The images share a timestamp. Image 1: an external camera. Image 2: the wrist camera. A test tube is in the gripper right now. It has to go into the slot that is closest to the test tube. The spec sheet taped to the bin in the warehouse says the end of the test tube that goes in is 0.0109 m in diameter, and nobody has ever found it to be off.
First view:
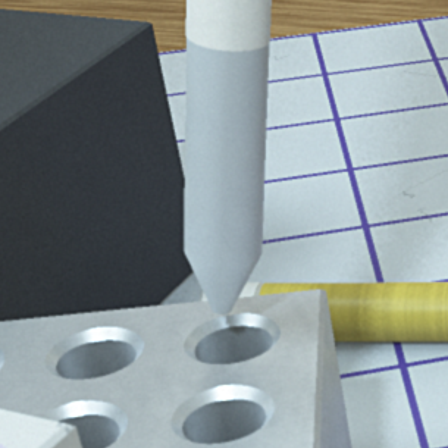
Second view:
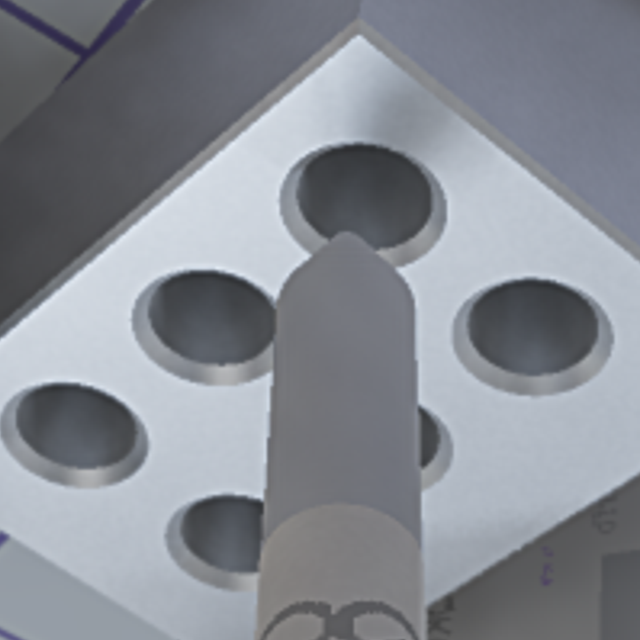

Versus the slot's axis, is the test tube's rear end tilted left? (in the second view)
No
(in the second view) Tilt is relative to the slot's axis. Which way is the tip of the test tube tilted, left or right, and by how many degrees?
Left, 4 degrees
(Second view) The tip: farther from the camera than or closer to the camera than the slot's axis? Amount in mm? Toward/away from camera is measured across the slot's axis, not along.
Farther, 0.3 mm
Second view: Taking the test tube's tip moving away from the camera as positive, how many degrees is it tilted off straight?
10°
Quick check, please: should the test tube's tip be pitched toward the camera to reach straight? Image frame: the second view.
Yes
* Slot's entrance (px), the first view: (232, 338)
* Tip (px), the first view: (221, 310)
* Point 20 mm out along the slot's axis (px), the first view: (207, 219)
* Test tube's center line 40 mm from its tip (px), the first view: (228, 49)
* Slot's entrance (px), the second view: (363, 208)
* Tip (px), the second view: (346, 246)
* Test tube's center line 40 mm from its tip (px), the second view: (341, 554)
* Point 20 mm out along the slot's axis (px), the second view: (339, 376)
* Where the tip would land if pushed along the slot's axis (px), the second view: (352, 209)
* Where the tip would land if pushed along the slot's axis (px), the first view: (227, 337)
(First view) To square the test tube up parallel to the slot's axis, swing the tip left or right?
Right
